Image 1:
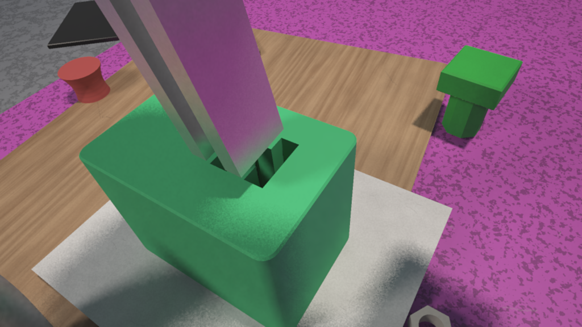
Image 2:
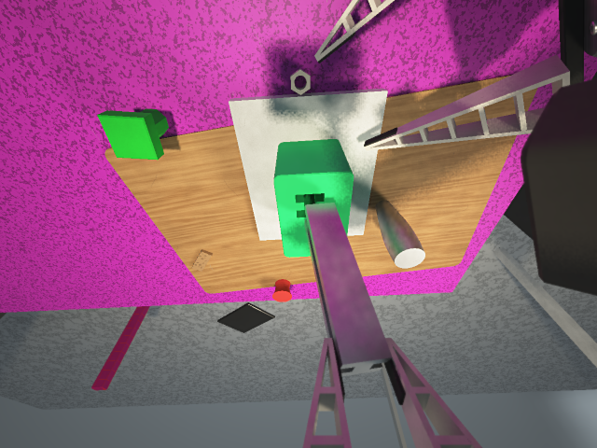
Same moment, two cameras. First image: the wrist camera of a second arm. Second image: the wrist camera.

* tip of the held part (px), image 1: (237, 141)
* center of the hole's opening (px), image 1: (254, 154)
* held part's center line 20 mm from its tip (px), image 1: (215, 95)
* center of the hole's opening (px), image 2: (310, 206)
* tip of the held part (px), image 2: (318, 214)
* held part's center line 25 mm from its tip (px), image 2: (325, 238)
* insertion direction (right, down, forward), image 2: [-0.02, -0.64, 0.77]
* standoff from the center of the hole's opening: 12 mm
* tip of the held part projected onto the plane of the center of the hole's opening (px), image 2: (317, 205)
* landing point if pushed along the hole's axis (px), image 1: (243, 164)
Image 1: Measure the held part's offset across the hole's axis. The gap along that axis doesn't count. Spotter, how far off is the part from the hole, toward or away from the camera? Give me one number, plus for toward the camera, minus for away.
+4 mm
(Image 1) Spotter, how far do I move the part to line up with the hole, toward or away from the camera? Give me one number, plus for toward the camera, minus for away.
-4 mm
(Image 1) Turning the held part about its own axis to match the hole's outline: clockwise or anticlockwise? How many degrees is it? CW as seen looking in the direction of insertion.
anticlockwise, 3 degrees
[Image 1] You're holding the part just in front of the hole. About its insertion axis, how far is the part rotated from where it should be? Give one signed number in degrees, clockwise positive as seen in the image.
+3°
